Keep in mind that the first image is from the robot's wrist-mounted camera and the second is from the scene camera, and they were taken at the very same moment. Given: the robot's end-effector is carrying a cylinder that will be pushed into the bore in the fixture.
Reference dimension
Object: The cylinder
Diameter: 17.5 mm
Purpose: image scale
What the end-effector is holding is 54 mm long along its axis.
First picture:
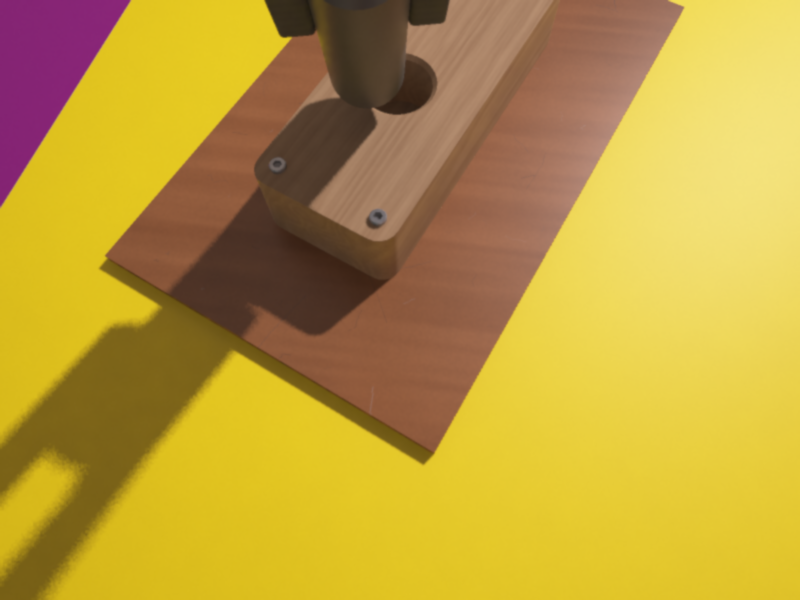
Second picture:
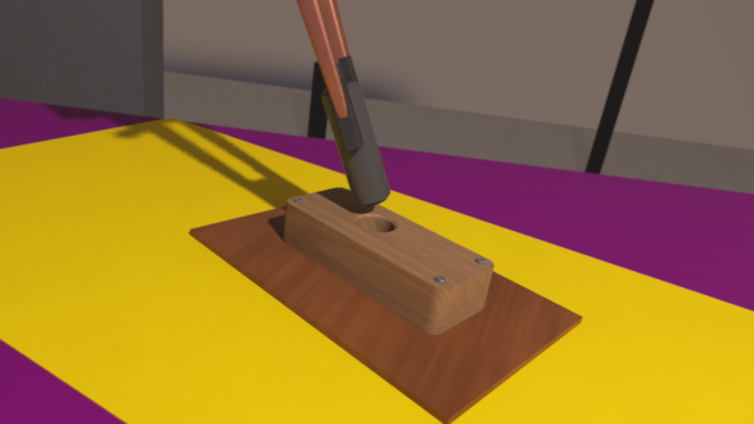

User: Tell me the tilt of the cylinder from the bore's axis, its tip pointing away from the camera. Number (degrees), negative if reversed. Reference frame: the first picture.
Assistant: 24
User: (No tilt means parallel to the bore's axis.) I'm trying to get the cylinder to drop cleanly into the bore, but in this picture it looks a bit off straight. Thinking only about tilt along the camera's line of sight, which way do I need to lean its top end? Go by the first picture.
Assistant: Away from the camera
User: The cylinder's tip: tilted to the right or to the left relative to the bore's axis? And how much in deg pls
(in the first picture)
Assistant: Left, 1°
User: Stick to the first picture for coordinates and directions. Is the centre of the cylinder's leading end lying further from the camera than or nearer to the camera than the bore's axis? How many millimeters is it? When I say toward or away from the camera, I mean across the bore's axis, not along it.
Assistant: Nearer, 3 mm
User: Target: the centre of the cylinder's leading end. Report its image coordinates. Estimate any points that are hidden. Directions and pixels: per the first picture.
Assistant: (367, 73)
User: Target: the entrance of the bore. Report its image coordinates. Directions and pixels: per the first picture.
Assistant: (397, 83)
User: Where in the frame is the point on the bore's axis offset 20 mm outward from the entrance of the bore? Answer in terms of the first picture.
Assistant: (395, 18)
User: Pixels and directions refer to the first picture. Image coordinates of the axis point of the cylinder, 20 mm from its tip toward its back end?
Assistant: (363, 39)
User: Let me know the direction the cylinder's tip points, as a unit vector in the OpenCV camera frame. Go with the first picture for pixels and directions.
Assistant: [-0.02, -0.02, 1.00]
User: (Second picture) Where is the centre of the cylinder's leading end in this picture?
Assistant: (373, 200)
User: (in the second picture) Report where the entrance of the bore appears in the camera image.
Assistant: (375, 222)
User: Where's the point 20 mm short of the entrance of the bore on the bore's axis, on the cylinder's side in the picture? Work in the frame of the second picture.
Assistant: (381, 181)
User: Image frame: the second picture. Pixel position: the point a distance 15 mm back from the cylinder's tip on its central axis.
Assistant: (364, 170)
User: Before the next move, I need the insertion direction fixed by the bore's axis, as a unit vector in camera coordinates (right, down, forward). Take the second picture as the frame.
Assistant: [-0.14, 0.91, 0.39]
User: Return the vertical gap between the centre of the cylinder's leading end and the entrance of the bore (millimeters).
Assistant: 7 mm
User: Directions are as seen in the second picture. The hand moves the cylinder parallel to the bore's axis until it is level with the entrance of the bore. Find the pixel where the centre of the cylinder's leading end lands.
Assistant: (371, 215)
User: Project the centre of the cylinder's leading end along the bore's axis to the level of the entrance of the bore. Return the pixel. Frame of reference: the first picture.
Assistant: (369, 95)
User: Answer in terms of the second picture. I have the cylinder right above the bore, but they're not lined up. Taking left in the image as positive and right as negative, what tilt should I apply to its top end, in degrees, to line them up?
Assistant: -24°
